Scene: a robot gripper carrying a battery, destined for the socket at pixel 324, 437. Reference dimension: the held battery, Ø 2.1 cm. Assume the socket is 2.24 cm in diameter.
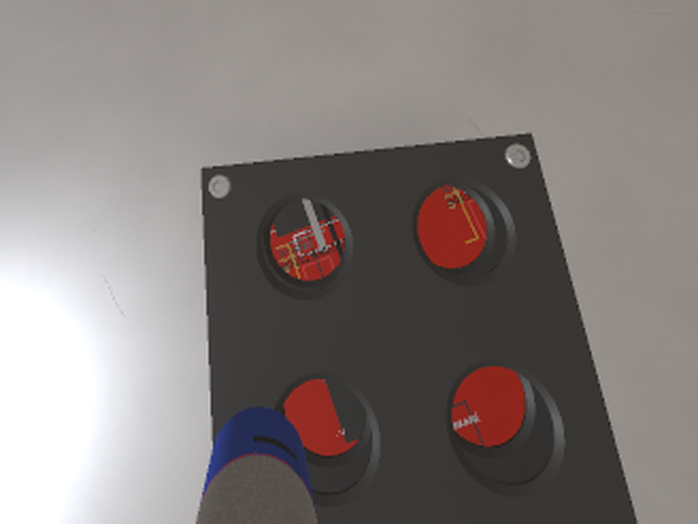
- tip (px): x=258, y=465
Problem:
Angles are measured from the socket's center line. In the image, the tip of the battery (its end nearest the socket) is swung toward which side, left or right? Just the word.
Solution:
left
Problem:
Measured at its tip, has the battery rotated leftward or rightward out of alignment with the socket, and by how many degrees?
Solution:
Leftward, 6°
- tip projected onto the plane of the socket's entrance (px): x=263, y=444
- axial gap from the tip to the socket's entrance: 9.6 mm
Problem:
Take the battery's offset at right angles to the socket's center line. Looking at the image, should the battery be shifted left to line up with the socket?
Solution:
No
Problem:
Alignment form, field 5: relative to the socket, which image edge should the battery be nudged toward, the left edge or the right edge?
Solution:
Right edge
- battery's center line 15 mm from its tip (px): x=257, y=501
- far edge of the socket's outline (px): x=316, y=496
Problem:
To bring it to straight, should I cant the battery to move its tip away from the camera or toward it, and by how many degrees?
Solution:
Tip toward the camera, 4°
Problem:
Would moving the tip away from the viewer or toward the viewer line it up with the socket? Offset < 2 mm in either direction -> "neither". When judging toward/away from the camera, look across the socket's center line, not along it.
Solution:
toward
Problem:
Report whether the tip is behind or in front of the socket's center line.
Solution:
behind
